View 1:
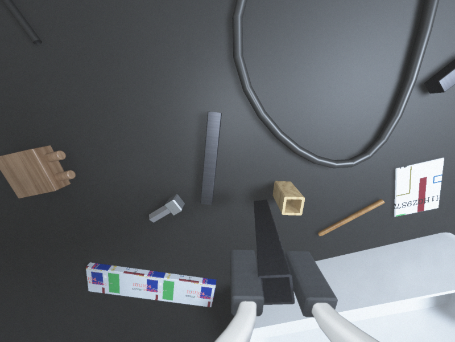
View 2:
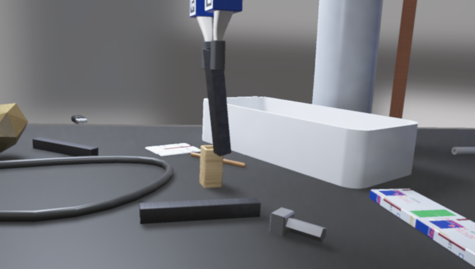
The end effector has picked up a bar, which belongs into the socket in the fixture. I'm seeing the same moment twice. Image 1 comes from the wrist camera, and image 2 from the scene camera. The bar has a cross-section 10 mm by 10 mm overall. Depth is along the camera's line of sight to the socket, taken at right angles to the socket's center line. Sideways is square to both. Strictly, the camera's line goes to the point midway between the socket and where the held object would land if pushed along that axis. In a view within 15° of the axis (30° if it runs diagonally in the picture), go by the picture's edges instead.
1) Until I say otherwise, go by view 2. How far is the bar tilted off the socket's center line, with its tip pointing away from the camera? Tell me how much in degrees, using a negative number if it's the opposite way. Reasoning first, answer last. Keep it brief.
If it were straight, the bar would be seen about 76° from end-on
It's seen about 67° from end-on
Its tail end leans 76 - 67 = 9° toward the camera, so its tip points away from the camera
Final answer: +9
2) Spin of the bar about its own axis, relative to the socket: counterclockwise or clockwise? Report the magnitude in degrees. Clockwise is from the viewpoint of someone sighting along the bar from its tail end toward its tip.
counterclockwise, 11 degrees
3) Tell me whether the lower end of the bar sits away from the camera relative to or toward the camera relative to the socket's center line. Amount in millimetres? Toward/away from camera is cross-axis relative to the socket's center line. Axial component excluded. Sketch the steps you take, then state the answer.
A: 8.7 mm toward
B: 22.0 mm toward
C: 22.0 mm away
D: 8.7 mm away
View 2: tip at (222, 152), socket at (212, 147)
View 1: tip at (261, 207), socket at (293, 206)
Let g be the gap along the axis, d the offset away from view 2's camera, and s the offset to the right in view 2
s ≈ 7.9 mm
In view 2 it looks -3.5 mm out along the axis: 0.97 g + 0.23 d = -3.5
In view 1 it looks -19.0 mm across the axis (right is positive): 0.57 d - 0.82 s = -19.0
Solving: g = 1.6 mm, d = -22.0 mm
Final answer: B
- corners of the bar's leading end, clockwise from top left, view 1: (253, 201), (267, 199), (269, 212), (255, 214)
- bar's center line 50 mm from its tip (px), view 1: (268, 245)
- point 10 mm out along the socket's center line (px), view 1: (298, 213)
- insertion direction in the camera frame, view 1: [0.02, -0.32, 0.95]
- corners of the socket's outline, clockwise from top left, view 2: (203, 146), (216, 145), (221, 148), (207, 149)
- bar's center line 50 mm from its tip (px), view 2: (216, 85)
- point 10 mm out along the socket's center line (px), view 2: (212, 134)
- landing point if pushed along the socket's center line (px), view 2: (222, 154)
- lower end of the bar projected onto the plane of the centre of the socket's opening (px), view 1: (261, 205)
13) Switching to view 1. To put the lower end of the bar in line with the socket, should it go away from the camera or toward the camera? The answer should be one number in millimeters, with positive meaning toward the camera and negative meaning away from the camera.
-10.8
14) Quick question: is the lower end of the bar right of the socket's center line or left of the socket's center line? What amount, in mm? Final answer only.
left, 20.6 mm
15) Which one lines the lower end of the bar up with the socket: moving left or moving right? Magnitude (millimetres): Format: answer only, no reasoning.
right, 20.6 mm
